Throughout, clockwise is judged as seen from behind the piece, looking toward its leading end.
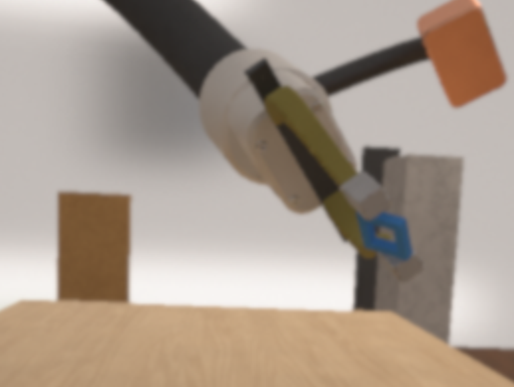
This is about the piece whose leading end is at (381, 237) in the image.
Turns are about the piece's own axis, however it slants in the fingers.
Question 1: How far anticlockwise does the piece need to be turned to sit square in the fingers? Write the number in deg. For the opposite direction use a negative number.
-16

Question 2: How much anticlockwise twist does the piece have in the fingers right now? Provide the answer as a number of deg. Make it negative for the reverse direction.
16
